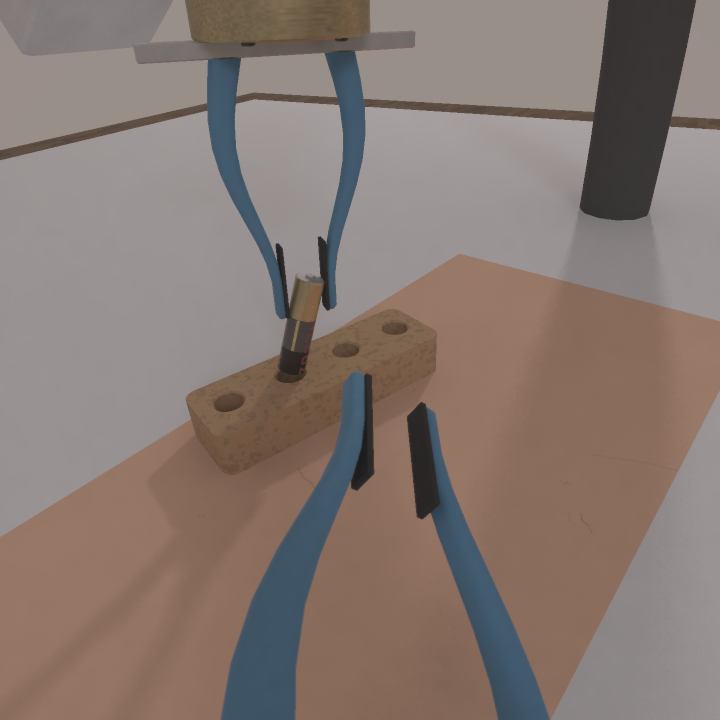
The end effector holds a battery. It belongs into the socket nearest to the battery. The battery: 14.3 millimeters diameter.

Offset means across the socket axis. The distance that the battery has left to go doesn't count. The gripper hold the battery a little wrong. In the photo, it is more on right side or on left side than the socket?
Right side

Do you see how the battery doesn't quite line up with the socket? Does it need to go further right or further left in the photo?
It needs to go further left.

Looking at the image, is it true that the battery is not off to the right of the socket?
No

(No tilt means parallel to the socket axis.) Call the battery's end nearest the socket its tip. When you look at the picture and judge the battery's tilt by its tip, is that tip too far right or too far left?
The tip is too far left.

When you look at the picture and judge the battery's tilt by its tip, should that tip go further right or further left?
The tip should go further right.

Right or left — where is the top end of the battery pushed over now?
It is pushed over to the right.

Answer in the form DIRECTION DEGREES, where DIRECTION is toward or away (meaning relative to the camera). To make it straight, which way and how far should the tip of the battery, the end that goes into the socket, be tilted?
away 4

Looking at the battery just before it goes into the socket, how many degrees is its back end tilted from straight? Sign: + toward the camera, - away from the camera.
-4°

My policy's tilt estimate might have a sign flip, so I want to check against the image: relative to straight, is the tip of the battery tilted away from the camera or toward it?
The tip is tilted toward the camera.
